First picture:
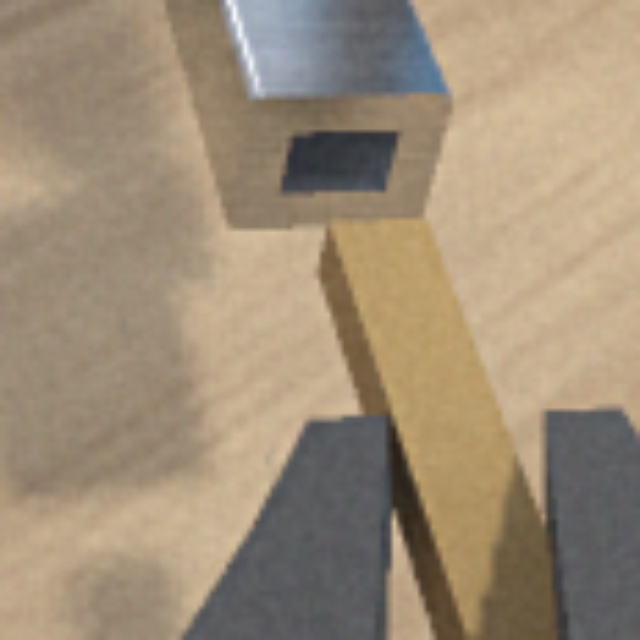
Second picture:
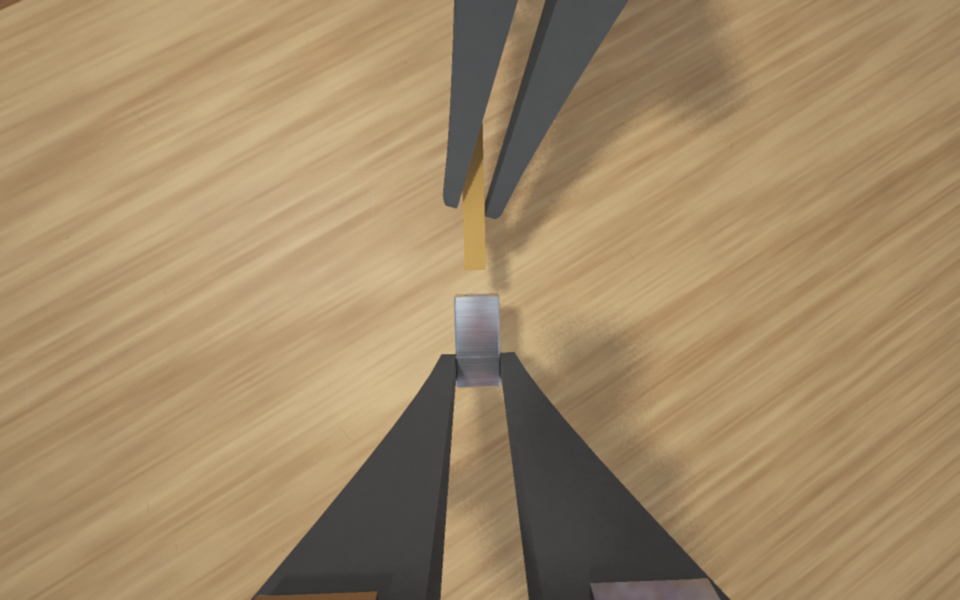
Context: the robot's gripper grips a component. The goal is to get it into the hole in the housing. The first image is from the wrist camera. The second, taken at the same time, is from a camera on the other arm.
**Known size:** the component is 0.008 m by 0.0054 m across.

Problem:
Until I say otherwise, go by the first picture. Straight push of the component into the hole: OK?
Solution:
Yes. It's lined up and straight, so guide it straight in.
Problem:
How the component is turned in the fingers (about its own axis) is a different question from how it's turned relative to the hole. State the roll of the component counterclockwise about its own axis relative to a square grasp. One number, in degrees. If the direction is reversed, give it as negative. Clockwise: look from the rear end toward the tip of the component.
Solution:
-14
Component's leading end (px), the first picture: (371, 245)
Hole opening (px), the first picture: (339, 162)
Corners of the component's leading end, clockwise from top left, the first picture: (328, 221), (427, 218), (413, 268), (316, 272)
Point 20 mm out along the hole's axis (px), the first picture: (400, 336)
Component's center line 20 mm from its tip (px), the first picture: (437, 433)
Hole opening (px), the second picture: (476, 295)
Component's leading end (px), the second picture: (475, 269)
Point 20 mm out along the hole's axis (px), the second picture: (475, 242)
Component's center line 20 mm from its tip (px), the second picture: (473, 217)
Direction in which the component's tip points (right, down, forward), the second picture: [0.02, 0.99, 0.10]
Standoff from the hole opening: 9.7 mm
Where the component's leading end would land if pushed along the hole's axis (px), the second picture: (475, 295)
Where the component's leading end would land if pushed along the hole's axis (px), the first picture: (343, 165)
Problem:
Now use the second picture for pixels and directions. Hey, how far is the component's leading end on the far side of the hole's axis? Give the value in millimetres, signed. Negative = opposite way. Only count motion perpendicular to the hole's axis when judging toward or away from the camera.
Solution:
0.3
